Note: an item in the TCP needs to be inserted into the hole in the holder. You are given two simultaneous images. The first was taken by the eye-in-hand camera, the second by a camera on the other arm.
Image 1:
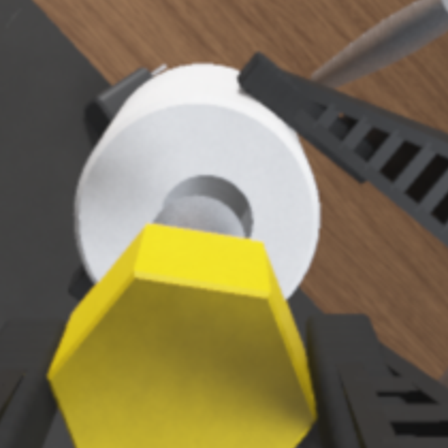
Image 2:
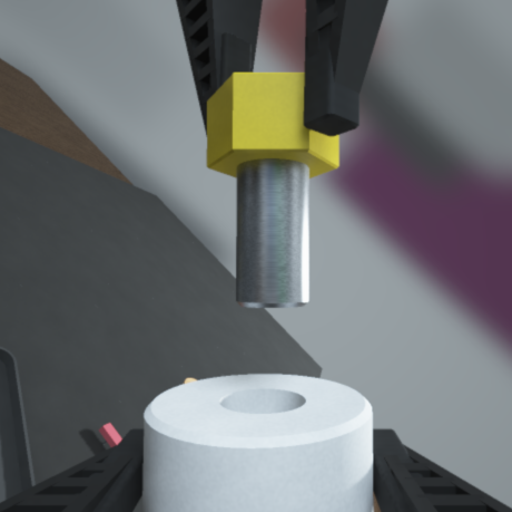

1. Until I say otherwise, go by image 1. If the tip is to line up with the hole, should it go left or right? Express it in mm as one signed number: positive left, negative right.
-1.5
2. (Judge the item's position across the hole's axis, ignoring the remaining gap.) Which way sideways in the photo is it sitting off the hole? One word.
left
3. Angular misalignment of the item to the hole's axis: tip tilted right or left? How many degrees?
0 deg
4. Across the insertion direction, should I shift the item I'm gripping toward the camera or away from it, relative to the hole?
I should shift it away from the camera.
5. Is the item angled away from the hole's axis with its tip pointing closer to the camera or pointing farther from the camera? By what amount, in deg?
0 deg
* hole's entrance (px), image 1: [205, 221]
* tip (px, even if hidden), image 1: [196, 241]
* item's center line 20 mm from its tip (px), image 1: [192, 291]
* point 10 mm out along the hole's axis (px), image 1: [204, 240]
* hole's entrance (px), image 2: [263, 400]
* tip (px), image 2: [272, 305]
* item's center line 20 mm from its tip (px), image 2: [272, 219]
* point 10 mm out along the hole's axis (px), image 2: [263, 353]
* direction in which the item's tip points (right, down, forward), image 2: [0.00, 1.00, -0.06]
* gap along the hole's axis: 20.4 mm
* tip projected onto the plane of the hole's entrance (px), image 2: [272, 396]
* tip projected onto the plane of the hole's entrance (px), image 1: [199, 204]
